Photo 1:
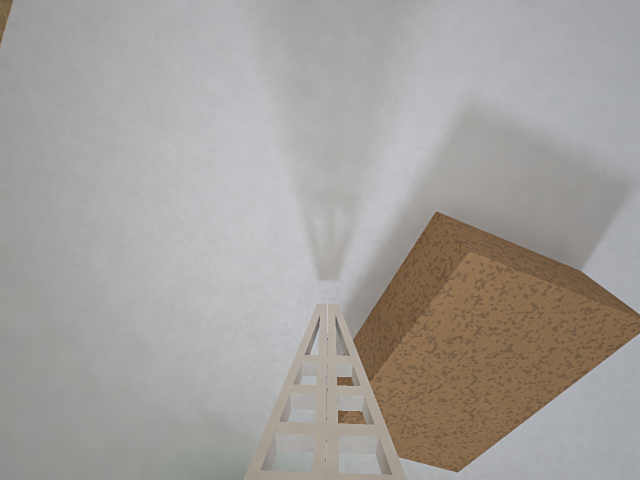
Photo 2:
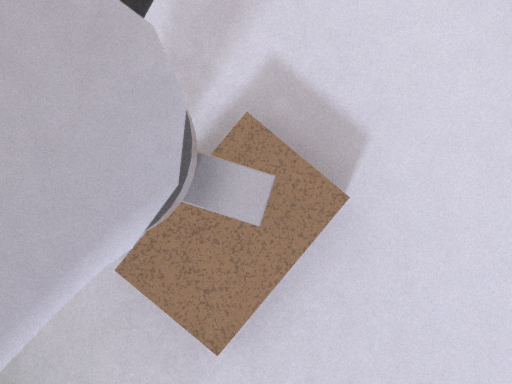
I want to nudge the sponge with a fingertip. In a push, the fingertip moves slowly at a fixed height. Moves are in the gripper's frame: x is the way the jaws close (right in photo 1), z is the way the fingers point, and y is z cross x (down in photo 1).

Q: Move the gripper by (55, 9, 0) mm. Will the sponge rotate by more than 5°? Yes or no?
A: Yes

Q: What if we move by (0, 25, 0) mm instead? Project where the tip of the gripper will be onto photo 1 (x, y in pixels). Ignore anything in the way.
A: (327, 349)
